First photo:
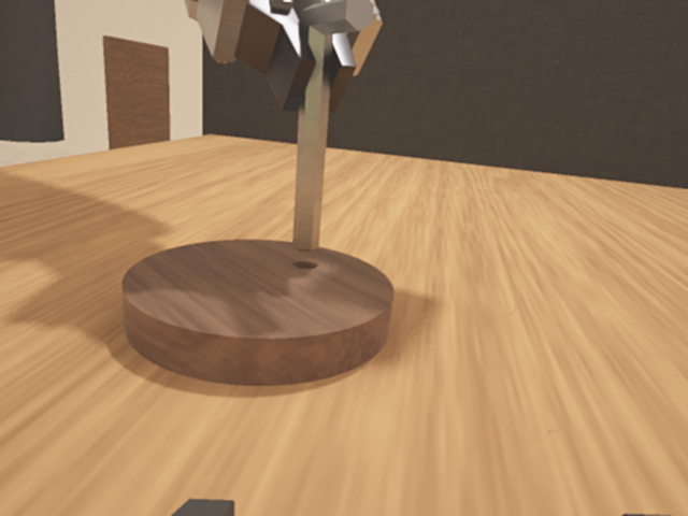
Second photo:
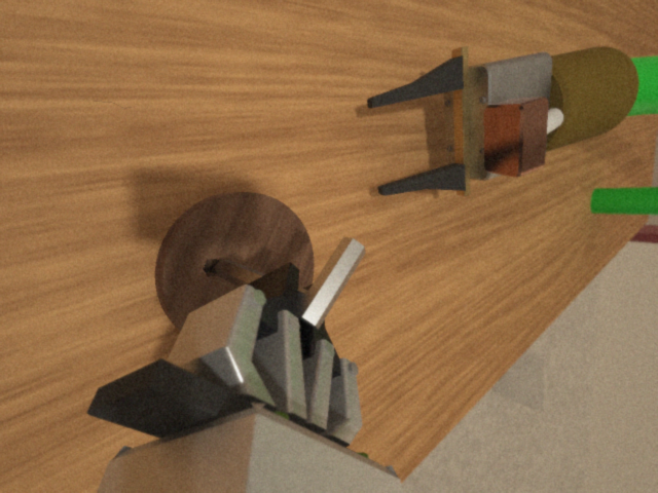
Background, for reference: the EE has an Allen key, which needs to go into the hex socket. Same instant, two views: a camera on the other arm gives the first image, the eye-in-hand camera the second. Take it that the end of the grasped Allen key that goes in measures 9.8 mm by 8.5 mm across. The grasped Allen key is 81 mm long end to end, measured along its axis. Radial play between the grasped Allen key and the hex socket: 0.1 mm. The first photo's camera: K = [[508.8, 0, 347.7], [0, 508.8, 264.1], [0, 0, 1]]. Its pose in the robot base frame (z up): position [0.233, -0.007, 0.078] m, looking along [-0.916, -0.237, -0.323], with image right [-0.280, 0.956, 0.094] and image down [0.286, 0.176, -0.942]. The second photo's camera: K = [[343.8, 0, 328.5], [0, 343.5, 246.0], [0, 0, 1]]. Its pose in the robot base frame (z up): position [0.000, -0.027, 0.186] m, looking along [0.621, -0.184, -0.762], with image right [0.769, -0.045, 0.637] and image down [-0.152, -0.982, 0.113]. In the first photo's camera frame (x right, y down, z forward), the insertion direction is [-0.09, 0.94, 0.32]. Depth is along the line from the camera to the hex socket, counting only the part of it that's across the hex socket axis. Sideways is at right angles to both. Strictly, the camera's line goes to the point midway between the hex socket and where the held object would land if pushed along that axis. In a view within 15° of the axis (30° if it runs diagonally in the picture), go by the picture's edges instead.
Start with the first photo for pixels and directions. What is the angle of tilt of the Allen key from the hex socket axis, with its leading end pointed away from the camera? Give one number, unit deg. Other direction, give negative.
-1

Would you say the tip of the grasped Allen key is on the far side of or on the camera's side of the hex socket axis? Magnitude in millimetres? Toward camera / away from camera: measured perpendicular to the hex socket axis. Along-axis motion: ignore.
camera's side, 2.7 mm

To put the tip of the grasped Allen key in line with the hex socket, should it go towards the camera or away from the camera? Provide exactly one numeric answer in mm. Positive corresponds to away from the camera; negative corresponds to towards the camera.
2.7

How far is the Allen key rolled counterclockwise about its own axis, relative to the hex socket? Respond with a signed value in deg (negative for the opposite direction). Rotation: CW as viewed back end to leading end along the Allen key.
-14

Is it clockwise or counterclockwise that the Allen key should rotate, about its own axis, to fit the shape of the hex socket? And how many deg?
counterclockwise, 14°
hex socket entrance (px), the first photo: (305, 264)
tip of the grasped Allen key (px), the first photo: (305, 248)
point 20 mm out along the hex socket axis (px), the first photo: (309, 212)
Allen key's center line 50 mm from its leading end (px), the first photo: (314, 105)
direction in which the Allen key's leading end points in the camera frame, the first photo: [-0.08, 0.95, 0.31]
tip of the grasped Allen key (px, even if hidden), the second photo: (223, 267)
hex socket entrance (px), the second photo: (212, 267)
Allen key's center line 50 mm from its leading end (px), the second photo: (274, 290)
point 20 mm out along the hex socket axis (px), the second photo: (229, 274)
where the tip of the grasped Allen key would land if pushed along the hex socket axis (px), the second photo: (217, 265)
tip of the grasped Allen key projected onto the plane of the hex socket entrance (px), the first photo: (304, 266)

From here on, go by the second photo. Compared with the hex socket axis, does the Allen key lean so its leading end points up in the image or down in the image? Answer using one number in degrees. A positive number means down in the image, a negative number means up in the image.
-1

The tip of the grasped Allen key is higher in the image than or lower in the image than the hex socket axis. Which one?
higher
